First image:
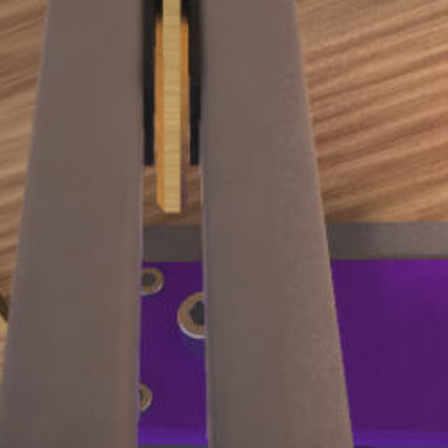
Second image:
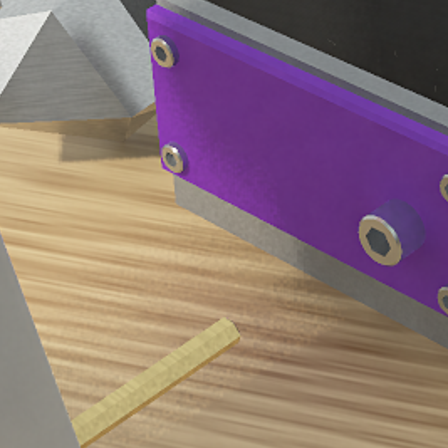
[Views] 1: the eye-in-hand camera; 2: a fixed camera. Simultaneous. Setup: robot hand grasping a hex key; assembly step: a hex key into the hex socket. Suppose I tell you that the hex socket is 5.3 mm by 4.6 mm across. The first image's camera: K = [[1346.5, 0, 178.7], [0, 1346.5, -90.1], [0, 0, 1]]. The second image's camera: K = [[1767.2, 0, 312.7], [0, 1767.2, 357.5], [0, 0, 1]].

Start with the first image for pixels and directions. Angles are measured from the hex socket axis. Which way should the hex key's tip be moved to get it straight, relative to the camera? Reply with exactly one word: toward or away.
away
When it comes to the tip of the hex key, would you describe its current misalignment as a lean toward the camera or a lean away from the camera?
Toward
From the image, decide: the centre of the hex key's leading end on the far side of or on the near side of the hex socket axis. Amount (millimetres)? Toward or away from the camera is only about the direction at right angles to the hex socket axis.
3.0 mm to the near side
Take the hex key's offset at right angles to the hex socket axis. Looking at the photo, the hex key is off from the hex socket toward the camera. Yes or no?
Yes
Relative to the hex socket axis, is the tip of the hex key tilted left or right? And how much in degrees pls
9° left
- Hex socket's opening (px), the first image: (204, 313)
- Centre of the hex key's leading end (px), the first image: (172, 203)
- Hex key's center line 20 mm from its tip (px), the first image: (171, 99)
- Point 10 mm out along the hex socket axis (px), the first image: (196, 277)
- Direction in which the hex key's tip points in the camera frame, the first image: [0.00, 0.83, 0.55]
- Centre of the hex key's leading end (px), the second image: (232, 328)
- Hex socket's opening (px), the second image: (378, 242)
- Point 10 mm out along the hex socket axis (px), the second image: (335, 271)
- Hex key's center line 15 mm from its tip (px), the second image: (152, 383)
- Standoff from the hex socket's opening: 33.1 mm
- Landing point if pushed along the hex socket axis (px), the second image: (380, 226)
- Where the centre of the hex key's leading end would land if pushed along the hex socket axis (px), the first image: (199, 330)
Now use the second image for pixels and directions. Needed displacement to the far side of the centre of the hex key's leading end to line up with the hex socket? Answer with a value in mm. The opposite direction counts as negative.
2.8
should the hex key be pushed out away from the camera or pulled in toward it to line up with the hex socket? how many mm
pushed out away from the camera, 2.8 mm
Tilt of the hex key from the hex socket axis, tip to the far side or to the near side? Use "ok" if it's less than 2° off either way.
Near side
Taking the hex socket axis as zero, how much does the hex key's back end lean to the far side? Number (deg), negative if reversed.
10
